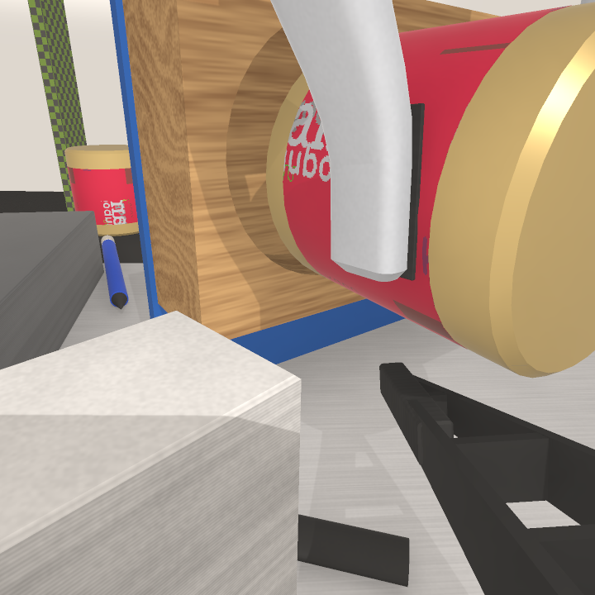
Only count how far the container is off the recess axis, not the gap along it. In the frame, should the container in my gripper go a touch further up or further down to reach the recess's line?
up

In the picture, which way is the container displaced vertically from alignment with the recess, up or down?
Down

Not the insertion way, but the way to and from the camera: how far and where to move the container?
4 mm closer to the camera

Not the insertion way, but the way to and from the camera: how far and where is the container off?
4 mm too far from the camera

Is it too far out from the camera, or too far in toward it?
Too far out from the camera, 4 mm.

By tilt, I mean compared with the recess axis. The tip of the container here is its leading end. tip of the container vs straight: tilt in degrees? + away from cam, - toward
+1.9°
